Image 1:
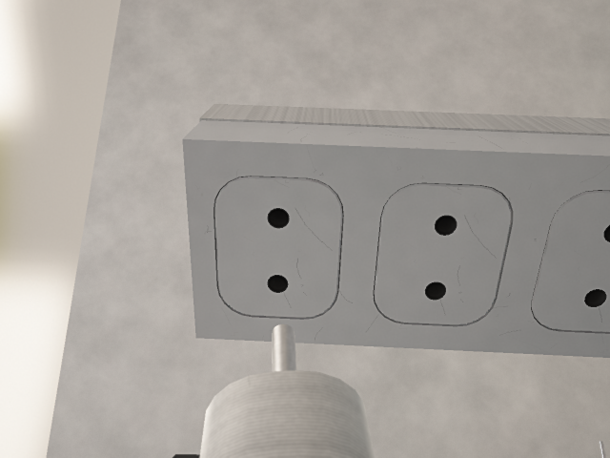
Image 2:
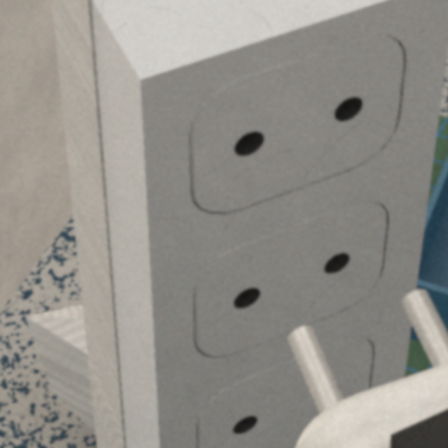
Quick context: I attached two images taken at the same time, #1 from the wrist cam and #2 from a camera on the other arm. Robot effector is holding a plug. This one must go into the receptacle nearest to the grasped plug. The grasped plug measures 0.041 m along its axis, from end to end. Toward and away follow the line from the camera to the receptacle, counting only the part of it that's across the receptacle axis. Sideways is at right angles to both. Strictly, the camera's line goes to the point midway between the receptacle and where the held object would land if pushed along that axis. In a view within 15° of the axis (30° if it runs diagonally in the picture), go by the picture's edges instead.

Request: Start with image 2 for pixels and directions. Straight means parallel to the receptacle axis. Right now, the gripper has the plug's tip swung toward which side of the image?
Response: Right
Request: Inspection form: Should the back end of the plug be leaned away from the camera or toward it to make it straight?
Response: The back end should be leaned 3° toward the camera.
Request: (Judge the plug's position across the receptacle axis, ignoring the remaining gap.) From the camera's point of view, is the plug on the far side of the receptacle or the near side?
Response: The far side
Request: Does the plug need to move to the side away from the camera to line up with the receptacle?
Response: No
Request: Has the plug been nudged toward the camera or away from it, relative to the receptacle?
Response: Away from it
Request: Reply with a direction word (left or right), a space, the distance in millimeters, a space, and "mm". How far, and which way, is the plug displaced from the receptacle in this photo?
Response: left 9.1 mm
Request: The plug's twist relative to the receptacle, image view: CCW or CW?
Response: CCW
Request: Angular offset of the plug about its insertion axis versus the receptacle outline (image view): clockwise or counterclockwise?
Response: counterclockwise
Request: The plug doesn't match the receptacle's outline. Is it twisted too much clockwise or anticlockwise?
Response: anticlockwise
